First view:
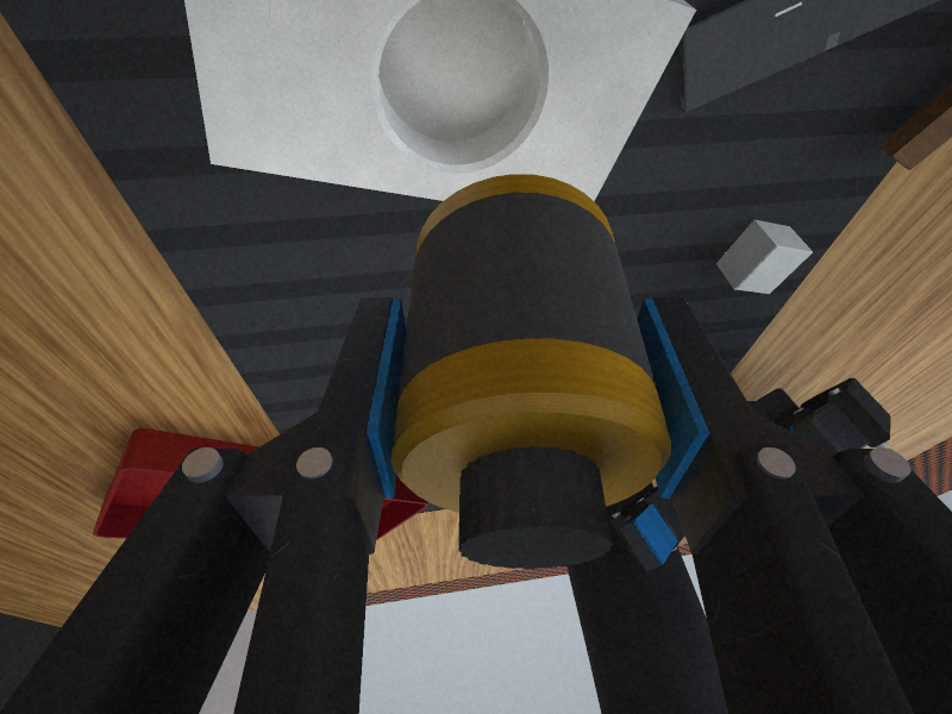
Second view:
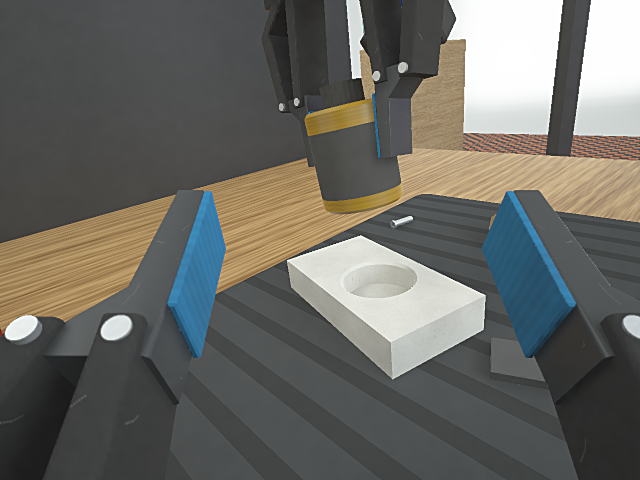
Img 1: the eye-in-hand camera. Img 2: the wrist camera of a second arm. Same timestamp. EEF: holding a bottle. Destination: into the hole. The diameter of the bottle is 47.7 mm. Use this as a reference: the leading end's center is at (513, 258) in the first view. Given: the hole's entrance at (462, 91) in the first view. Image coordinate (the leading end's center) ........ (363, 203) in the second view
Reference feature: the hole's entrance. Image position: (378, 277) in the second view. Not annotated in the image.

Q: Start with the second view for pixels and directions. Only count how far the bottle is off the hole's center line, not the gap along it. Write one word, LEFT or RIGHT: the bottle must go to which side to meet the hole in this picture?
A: RIGHT

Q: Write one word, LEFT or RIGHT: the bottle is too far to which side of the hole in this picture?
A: LEFT

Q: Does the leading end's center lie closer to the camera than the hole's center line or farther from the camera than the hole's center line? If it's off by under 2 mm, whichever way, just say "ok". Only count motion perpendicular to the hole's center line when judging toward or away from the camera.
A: Closer

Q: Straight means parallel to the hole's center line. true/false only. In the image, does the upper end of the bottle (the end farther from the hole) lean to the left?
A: true

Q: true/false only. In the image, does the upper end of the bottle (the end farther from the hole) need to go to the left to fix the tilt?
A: false

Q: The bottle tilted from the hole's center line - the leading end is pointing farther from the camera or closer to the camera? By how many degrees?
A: Closer, 6°
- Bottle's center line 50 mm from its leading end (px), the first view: (526, 440)
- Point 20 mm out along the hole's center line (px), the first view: (472, 124)
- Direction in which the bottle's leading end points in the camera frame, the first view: [0.00, -0.79, 0.61]
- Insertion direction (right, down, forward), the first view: [-0.15, -0.79, 0.60]
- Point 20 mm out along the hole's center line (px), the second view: (376, 251)
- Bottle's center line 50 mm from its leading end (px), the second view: (347, 118)
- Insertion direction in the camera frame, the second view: [0.11, 0.92, 0.38]
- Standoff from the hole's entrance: 59.2 mm
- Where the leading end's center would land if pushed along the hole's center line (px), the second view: (370, 288)
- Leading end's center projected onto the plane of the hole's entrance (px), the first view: (476, 138)

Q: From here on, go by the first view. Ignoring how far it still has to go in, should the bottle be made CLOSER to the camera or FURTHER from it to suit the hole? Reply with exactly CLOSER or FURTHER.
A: CLOSER
